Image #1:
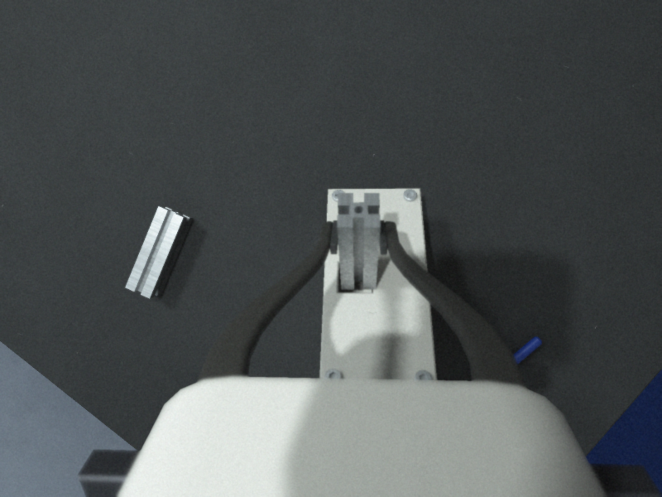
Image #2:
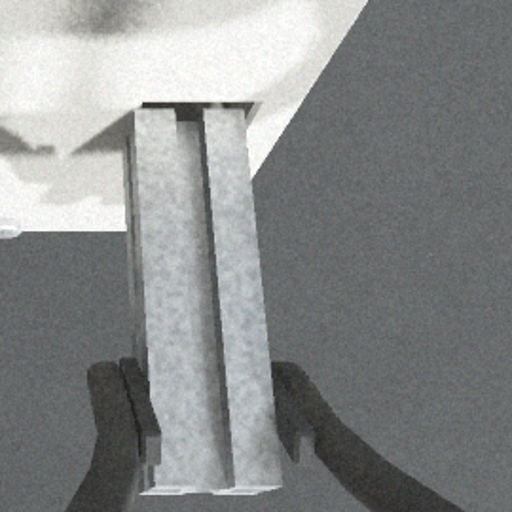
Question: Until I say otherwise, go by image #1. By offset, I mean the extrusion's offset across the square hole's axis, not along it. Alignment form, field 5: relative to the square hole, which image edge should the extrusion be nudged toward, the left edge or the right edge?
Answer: Left edge
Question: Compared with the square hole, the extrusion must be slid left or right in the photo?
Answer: Left
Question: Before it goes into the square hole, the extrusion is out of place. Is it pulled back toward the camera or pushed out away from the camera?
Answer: Pushed out
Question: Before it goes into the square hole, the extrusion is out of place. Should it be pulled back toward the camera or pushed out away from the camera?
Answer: Pulled back
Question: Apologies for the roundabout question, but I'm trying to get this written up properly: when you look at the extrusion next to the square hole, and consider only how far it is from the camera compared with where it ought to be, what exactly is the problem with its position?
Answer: It's too far from the camera
